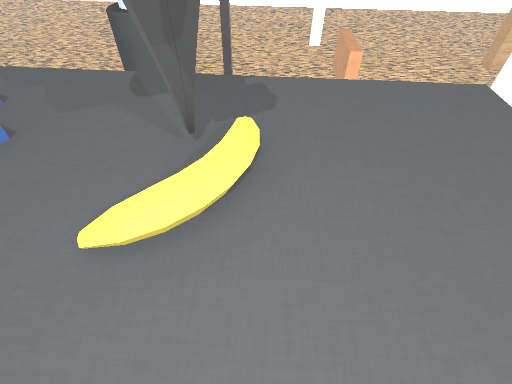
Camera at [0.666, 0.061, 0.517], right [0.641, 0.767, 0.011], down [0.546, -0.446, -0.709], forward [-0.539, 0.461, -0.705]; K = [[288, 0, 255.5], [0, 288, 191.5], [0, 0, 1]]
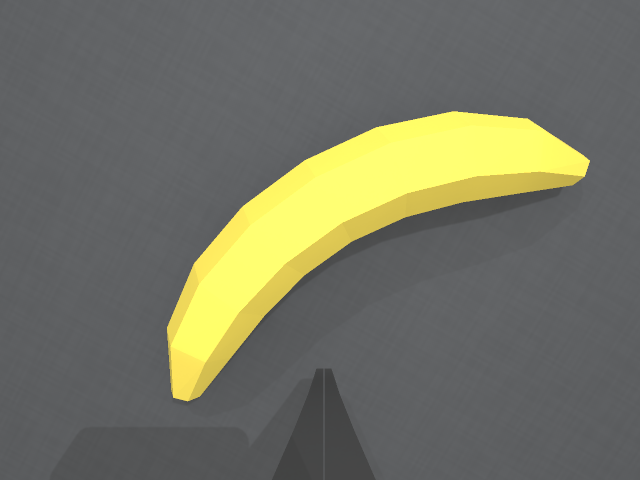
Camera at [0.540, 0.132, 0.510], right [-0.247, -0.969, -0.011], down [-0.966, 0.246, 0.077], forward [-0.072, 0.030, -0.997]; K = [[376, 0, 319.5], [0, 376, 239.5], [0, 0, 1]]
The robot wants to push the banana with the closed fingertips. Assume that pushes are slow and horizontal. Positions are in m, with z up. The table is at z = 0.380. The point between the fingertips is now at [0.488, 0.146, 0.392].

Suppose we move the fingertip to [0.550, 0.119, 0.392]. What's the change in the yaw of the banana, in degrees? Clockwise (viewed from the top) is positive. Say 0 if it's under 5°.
0
